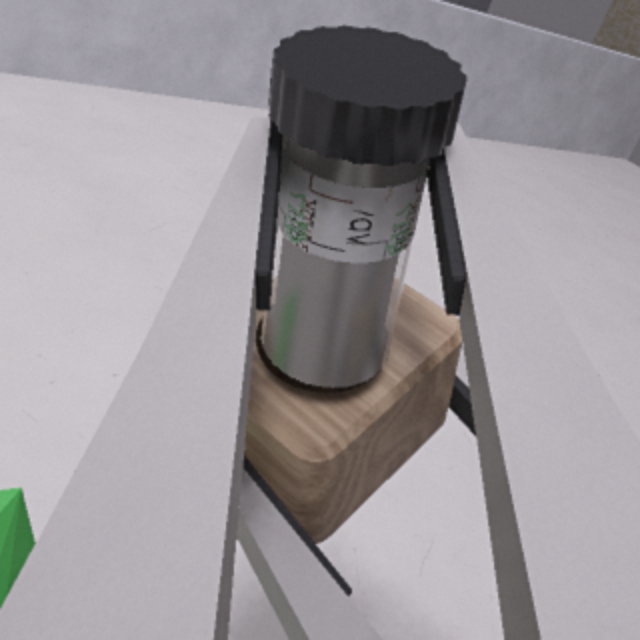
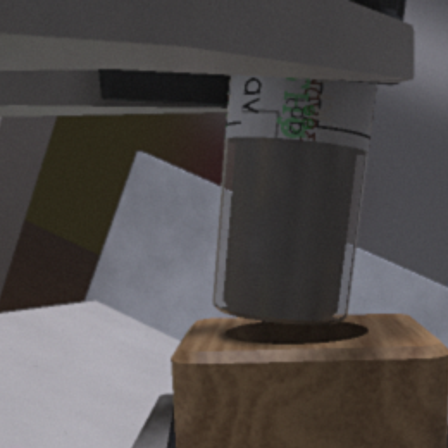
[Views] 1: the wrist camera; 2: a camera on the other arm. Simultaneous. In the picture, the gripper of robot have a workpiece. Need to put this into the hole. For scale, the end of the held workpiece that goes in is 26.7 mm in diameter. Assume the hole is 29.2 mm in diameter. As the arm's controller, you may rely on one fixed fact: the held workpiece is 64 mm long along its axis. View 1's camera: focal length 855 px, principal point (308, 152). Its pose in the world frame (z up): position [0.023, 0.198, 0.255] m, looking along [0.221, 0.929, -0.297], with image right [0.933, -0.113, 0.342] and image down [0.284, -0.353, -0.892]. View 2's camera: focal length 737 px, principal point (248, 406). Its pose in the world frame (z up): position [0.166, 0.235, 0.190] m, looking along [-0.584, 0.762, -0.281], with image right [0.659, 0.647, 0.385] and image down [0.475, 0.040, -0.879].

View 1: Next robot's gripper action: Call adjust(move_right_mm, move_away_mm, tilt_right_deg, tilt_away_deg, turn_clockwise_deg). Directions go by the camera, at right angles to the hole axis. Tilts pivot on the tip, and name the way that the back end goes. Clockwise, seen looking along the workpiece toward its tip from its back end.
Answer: adjust(-0.5, 4.9, -4, -6, 0)
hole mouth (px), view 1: (323, 338)
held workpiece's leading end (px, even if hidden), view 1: (324, 343)
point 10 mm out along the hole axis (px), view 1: (325, 305)
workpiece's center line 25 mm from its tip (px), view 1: (340, 246)
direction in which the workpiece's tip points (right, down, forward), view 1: [-0.11, 0.86, 0.50]
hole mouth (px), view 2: (296, 330)
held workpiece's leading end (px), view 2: (279, 314)
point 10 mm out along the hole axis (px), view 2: (295, 281)
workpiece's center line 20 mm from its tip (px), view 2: (289, 210)
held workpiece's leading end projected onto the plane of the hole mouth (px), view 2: (279, 334)
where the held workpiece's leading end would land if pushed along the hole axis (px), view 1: (323, 355)

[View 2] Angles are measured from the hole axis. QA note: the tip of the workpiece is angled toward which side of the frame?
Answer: Left

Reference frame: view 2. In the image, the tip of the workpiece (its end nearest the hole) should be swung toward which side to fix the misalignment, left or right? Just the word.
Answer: right

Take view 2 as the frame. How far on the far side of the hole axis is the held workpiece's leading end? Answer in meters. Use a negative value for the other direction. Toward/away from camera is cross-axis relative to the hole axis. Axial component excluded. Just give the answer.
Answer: -0.004

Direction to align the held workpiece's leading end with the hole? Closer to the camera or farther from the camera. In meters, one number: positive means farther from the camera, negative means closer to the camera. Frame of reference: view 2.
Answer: +0.004
